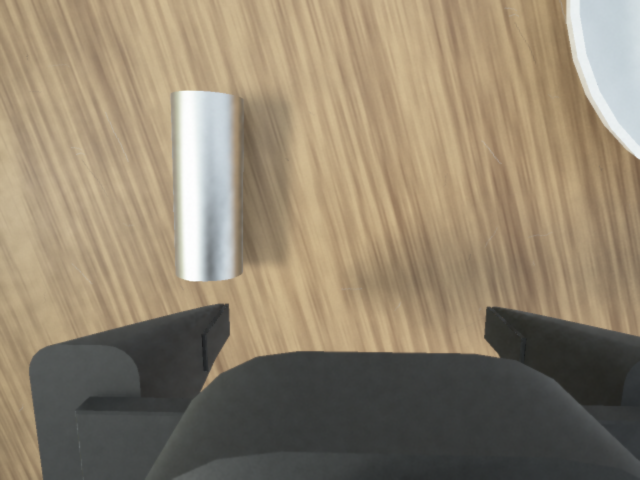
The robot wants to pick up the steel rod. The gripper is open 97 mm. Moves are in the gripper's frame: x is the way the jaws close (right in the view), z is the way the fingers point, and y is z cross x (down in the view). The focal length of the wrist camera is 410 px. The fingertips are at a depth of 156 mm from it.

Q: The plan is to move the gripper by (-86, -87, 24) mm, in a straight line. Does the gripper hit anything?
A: No

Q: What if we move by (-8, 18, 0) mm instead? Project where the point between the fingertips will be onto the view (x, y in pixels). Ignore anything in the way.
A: (333, 363)

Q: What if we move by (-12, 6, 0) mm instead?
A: (326, 335)

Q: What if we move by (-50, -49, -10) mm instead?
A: (214, 191)

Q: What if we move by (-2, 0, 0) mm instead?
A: (350, 320)

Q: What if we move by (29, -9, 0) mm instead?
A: (435, 299)

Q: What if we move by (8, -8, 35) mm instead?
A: (370, 276)

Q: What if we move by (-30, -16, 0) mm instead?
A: (277, 280)

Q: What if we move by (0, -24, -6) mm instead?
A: (358, 262)
